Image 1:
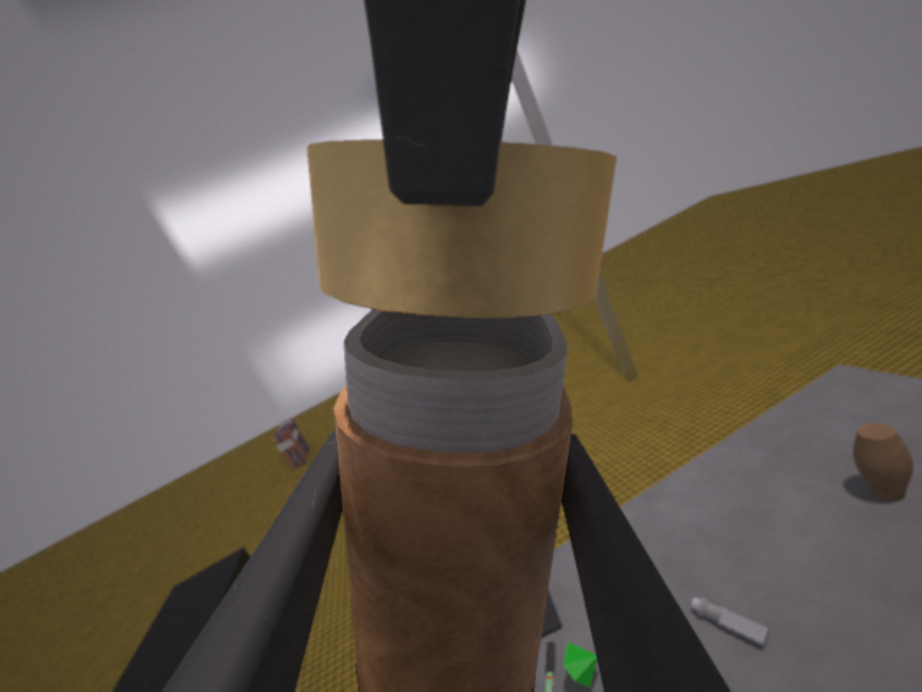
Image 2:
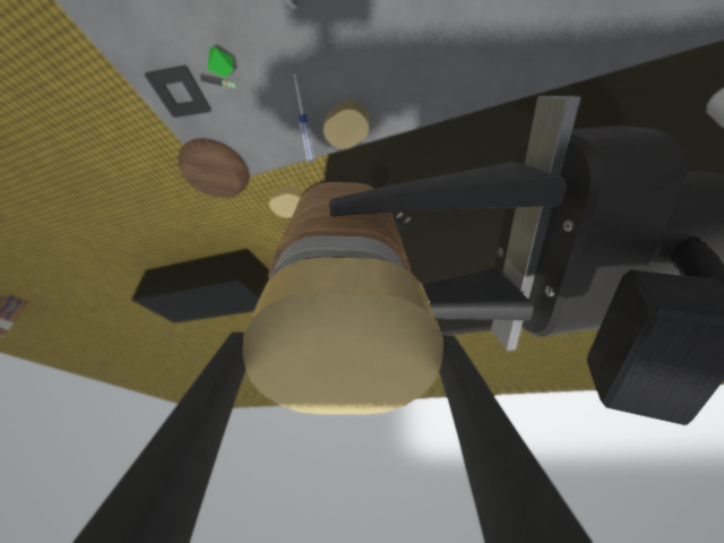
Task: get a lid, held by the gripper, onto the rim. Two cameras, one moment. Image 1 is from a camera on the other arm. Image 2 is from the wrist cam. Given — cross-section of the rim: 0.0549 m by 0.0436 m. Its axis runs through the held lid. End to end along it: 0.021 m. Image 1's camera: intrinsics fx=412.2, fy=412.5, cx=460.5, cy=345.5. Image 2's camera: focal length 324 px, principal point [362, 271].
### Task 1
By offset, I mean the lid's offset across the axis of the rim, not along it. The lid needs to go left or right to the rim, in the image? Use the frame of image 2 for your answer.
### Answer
Left

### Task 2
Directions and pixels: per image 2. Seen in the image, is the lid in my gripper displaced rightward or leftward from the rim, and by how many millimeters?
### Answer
Rightward, 2.5 mm

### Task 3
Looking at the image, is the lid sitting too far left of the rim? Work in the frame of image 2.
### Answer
No
